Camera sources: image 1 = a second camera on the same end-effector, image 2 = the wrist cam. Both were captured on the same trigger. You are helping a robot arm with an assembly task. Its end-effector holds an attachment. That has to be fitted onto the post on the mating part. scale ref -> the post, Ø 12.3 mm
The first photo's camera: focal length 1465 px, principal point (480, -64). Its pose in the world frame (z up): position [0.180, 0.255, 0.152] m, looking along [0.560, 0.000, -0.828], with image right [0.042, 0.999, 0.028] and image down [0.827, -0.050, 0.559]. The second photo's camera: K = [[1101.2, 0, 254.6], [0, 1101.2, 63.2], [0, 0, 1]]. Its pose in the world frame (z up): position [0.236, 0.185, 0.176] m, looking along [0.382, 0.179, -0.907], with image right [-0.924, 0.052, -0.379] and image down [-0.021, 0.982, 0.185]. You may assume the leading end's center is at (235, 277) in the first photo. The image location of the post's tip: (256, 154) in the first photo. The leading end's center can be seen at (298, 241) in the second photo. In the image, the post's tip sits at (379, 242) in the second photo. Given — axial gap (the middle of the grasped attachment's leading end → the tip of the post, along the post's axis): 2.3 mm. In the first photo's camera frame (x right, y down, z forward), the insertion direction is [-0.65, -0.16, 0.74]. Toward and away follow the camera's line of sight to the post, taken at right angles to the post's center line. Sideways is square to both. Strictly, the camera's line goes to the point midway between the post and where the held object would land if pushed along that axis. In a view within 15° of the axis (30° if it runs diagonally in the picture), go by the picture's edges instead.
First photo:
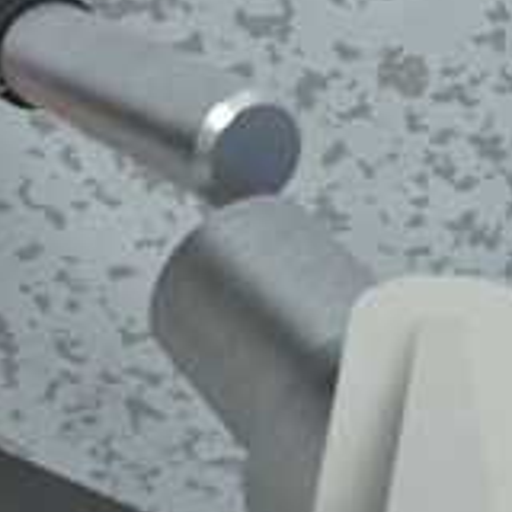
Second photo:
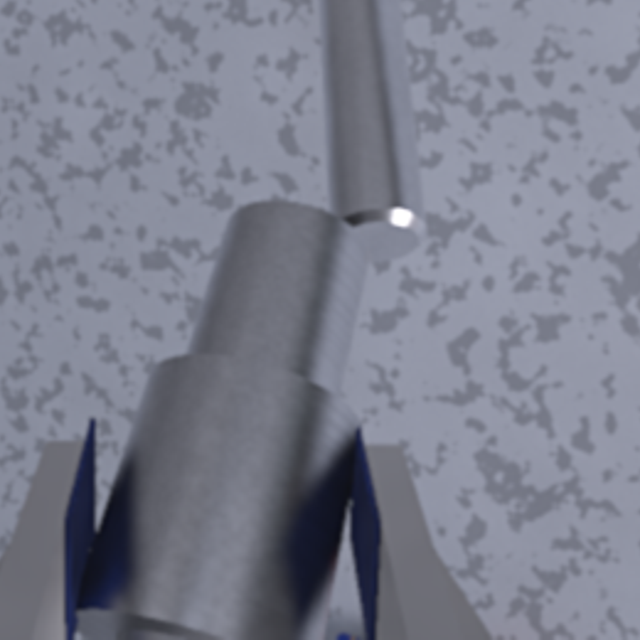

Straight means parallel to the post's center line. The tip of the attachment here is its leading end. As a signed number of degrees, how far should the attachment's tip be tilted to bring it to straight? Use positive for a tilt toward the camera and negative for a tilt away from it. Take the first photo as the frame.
-8°
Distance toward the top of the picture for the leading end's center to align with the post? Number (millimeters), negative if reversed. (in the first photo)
11
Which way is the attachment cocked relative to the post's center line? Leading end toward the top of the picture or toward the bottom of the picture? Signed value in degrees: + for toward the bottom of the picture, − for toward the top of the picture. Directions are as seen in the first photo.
-11
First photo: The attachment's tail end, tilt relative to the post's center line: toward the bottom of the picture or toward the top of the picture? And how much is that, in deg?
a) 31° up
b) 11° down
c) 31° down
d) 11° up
b
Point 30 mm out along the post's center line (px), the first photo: (462, 256)
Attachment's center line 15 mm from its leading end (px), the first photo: (325, 374)
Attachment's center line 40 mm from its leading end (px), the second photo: (208, 581)
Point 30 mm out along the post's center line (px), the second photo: (398, 484)
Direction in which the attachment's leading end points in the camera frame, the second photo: [0.25, -0.74, 0.62]
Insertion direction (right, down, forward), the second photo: [0.00, -0.77, 0.63]
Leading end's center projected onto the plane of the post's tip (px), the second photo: (297, 225)
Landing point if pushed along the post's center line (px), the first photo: (222, 269)
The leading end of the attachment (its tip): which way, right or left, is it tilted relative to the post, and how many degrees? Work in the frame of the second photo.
Right, 14°
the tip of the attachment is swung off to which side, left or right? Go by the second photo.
right
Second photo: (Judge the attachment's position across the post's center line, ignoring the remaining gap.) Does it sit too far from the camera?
No.
